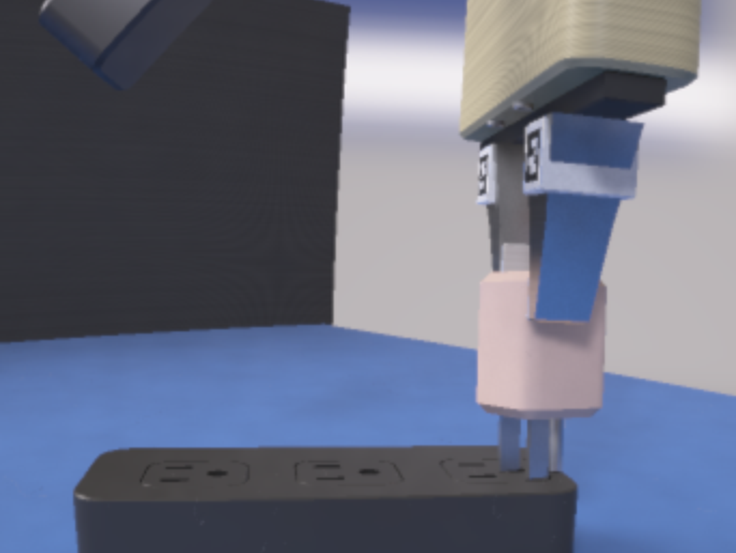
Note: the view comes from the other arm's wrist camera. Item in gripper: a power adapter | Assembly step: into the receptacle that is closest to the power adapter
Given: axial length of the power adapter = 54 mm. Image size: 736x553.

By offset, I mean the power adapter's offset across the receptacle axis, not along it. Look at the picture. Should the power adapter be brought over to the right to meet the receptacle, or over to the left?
left
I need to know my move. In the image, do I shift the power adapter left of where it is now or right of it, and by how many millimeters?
Left of it, 11.8 mm
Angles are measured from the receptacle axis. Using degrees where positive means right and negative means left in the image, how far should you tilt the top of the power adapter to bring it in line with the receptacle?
2°
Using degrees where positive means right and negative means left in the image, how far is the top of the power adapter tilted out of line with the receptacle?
-2°
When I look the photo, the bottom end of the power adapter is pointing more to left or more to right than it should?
right
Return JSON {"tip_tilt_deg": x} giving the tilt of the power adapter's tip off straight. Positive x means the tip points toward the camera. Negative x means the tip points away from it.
{"tip_tilt_deg": 5}
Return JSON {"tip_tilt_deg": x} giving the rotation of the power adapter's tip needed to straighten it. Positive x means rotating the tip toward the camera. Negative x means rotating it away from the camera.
{"tip_tilt_deg": -5}
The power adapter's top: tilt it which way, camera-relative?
Toward the camera.
